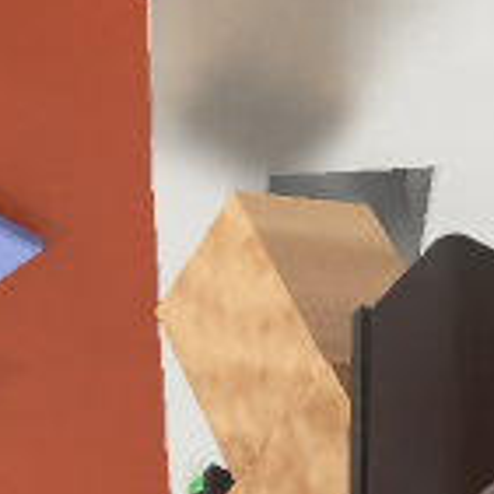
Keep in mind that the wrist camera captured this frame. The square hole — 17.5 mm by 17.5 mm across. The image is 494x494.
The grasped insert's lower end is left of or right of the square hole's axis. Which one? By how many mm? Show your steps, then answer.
Tip at x=262, y=258, square hole at x=347, y=227
Gap along the axis ≈ 9.0 mm
Pushed straight in, it lands at x=254, y=191
Its miss has a component of 87.0 px left
Scale that way ≈ 9.36 px/mm
Offset = 87.0 / 9.36 = 9.3 mm
Final answer: Left, 9.3 mm
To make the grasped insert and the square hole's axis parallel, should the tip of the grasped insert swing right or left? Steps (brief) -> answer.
Tip at x=262, y=258
20 mm back along its center line: x=343, y=411
If it were straight, that would be at x=283, y=425
The difference has a component of 61.9 px right
At about 10.66 px/mm, that's 61.9 / 10.66 = 5.8 mm
Its back end leans asin(5.8 / 20) = 17° that way, so its tip points left
Final answer: Right
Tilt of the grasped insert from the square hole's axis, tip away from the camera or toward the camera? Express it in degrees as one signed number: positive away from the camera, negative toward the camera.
-1
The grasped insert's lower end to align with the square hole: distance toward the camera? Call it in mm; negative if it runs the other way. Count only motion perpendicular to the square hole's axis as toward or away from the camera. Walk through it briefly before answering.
Tip at x=262, y=258, square hole at x=347, y=227
Gap along the axis ≈ 9.0 mm
Pushed straight in, it lands at x=254, y=191
Its miss has a component of 48.4 px toward the camera
Scale that way ≈ 5.97 px/mm
Offset = 48.4 / 5.97 = 8.1 mm
Final answer: -8.1
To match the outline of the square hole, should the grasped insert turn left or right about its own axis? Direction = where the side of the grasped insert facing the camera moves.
Left
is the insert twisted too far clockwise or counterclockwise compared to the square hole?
clockwise
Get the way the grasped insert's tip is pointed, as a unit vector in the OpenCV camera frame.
[-0.43, -0.70, 0.57]
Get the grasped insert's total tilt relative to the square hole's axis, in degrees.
17°
